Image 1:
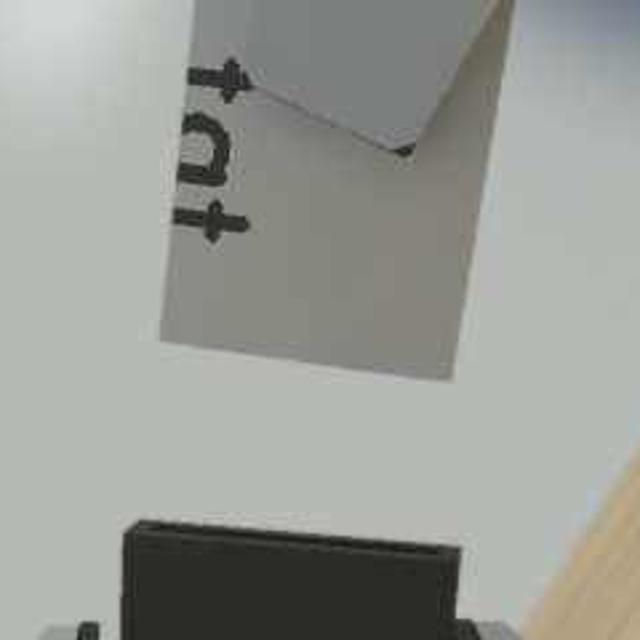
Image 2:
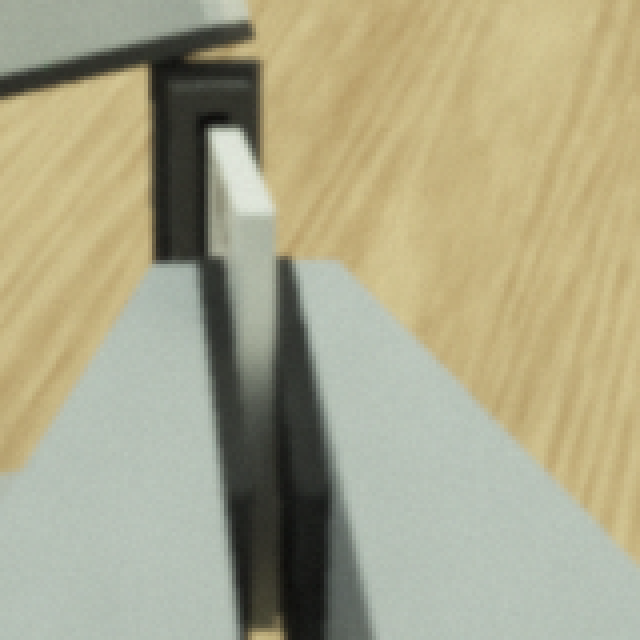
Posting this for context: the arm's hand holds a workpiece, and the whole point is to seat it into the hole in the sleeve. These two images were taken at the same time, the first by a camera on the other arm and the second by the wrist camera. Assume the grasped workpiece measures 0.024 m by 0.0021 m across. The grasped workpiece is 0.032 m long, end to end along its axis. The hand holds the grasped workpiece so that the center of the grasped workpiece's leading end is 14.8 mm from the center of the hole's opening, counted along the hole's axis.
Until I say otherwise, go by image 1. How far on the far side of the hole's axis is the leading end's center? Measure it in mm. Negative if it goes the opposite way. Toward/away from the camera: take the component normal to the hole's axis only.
0

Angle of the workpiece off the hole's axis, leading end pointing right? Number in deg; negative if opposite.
-4

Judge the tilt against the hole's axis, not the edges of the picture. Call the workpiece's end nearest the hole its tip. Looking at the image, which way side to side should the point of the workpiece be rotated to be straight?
Right
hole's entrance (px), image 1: (293, 539)
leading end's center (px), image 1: (304, 361)
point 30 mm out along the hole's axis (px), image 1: (316, 164)
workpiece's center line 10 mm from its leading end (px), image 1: (321, 234)
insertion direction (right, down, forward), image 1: [-0.05, 0.96, 0.29]
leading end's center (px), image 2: (225, 301)
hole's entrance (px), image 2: (215, 273)
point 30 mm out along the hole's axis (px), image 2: (236, 336)
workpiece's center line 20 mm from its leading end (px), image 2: (244, 373)
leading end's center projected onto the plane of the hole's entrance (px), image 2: (216, 273)
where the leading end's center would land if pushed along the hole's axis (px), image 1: (293, 539)
